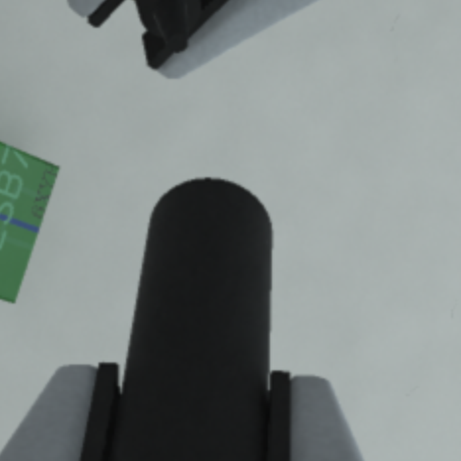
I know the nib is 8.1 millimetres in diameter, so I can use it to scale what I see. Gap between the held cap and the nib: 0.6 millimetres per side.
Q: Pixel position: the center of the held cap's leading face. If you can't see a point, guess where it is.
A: (210, 231)
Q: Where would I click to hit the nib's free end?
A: (177, 43)
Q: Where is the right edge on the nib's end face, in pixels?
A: (188, 41)
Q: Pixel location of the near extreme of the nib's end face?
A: (175, 34)
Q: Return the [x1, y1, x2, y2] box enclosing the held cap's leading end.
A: [149, 176, 272, 283]
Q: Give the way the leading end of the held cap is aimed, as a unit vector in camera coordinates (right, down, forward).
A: [0.00, -0.66, 0.75]
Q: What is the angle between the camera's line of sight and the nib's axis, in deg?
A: 36
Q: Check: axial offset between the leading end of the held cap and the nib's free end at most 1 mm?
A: no
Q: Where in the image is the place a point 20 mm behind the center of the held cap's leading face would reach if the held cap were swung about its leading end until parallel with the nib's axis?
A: (246, 386)
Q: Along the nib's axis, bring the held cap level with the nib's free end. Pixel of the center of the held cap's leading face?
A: (167, 40)
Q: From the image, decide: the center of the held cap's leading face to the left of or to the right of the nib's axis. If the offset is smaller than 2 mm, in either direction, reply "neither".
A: neither
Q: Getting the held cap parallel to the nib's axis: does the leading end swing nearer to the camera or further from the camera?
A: nearer
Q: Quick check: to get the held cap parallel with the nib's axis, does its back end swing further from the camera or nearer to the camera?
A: further
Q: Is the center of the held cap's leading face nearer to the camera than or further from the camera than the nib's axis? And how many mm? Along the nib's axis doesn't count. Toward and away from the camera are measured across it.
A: 0.7 mm nearer
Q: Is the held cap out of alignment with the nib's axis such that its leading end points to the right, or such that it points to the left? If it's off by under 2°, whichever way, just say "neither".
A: right
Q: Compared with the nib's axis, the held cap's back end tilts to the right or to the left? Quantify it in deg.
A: 9° left
